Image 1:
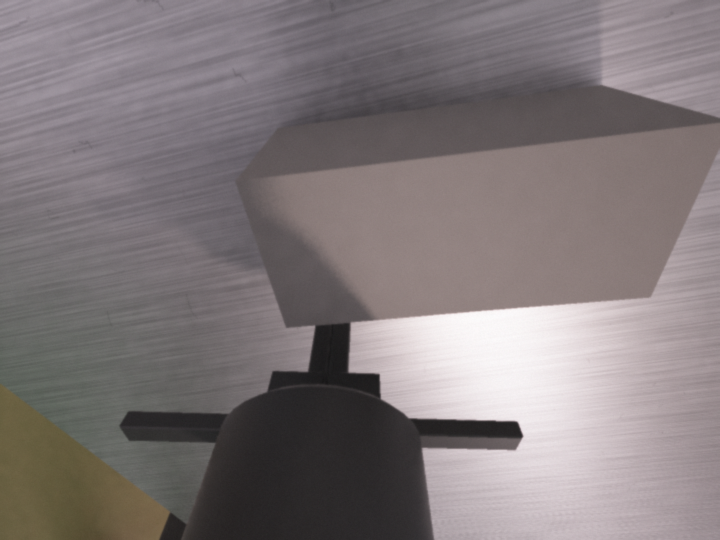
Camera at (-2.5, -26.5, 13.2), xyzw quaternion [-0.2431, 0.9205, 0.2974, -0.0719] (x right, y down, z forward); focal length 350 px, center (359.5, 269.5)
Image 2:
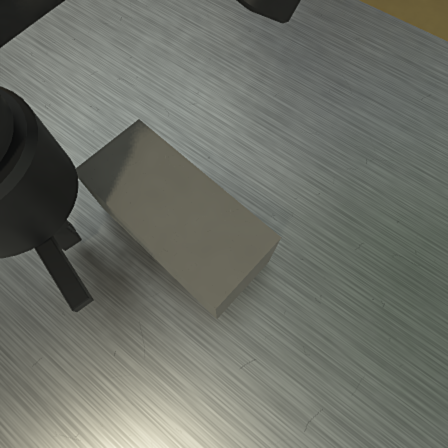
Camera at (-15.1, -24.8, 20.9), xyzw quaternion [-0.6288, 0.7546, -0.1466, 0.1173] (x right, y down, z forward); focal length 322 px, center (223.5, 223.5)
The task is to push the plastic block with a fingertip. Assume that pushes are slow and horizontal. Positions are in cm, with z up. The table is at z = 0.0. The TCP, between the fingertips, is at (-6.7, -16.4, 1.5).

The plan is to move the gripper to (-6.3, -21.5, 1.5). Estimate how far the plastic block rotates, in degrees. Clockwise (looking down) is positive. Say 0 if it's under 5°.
10

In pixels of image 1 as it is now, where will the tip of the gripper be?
(388, 223)
